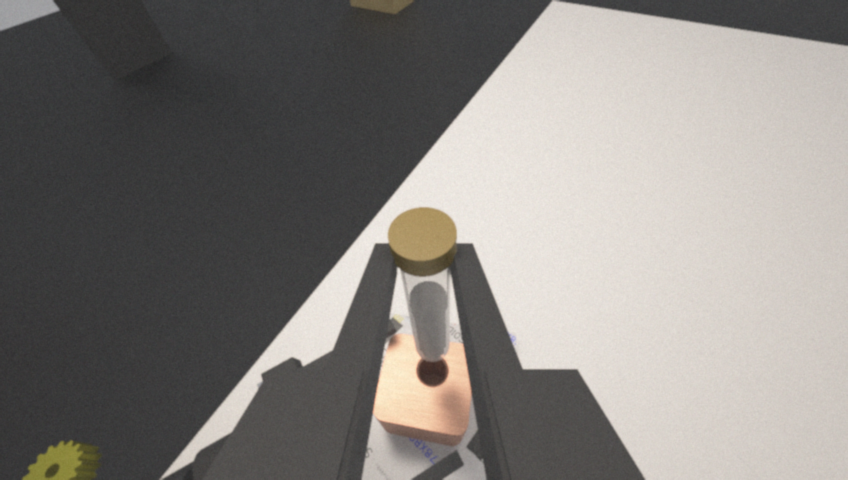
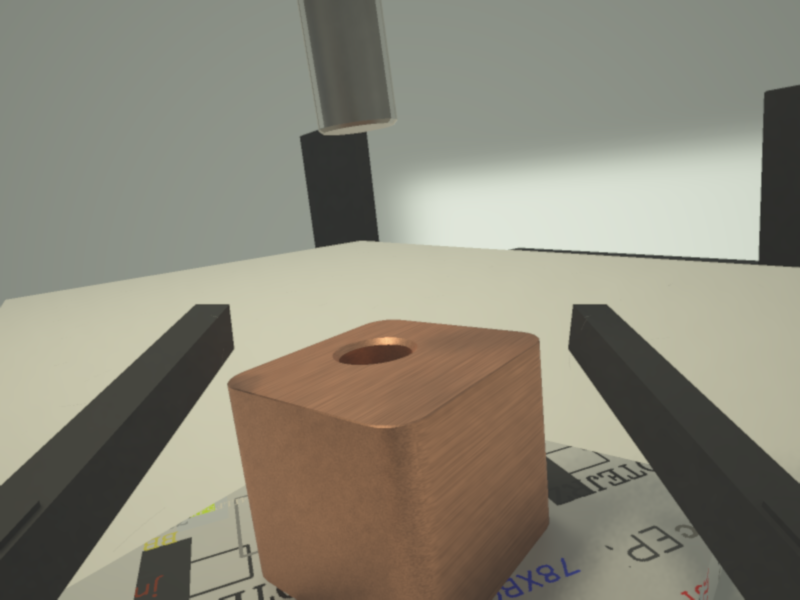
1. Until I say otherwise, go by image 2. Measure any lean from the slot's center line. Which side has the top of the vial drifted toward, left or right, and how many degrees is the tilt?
Left, 2°
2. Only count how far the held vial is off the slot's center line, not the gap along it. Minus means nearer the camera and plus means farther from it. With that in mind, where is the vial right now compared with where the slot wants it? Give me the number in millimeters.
-1.5 mm
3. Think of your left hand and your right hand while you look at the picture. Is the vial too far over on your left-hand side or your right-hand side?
It's too far over on the right-hand side.
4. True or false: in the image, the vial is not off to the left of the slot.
True
